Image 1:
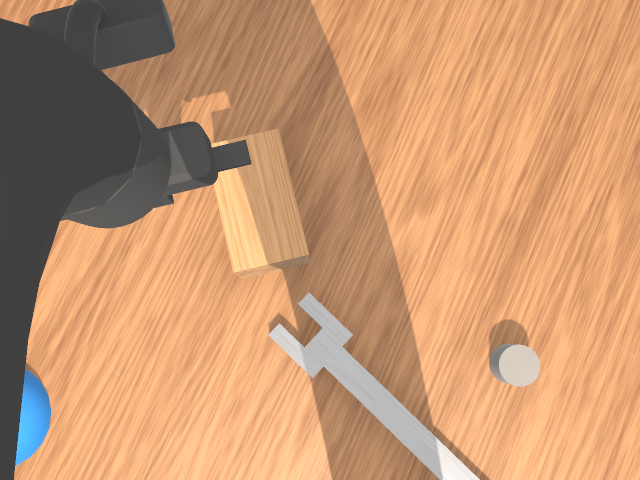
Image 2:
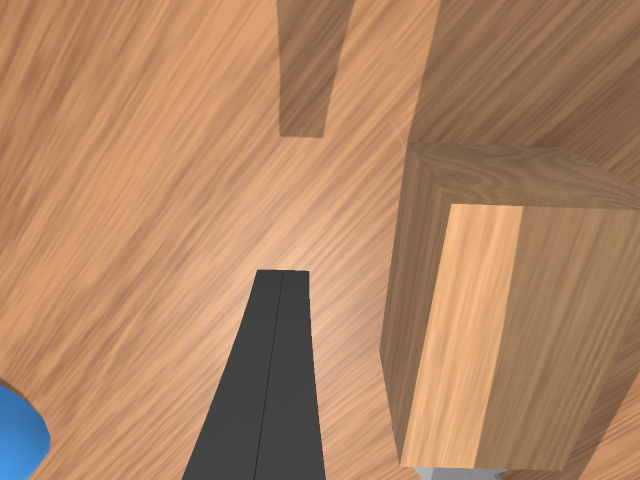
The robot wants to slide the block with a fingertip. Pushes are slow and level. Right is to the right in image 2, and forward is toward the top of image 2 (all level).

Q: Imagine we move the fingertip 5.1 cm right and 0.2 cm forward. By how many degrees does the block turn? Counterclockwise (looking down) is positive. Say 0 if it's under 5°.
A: -19

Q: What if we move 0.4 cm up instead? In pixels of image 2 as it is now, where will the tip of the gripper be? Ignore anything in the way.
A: [282, 285]

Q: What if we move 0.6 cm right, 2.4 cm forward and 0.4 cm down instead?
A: [306, 189]
